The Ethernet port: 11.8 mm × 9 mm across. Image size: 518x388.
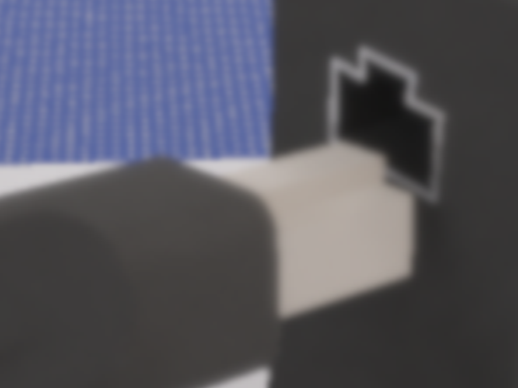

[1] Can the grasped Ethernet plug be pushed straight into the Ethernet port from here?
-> Not yet. Swing the grasped Ethernet plug's tail end 4.4° down in the image and 3.2° away from the camera, pivoting on its leading end. Turn it 8.4° clockwise, as seen from its tail end. Move the grasped Ethernet plug 5.8 mm up in the image and 1.9 mm towards the camera. Then push it straight in.
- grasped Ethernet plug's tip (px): (363, 214)
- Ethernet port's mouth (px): (384, 129)
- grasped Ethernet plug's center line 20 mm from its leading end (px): (162, 275)
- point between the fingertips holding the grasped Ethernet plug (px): (34, 311)
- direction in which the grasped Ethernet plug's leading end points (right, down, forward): [0.78, -0.23, 0.59]
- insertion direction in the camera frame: [0.78, -0.31, 0.54]
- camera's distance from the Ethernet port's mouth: 14.1 cm
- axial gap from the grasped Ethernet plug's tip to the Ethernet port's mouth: 3.7 mm
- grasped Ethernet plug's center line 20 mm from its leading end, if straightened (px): (162, 297)
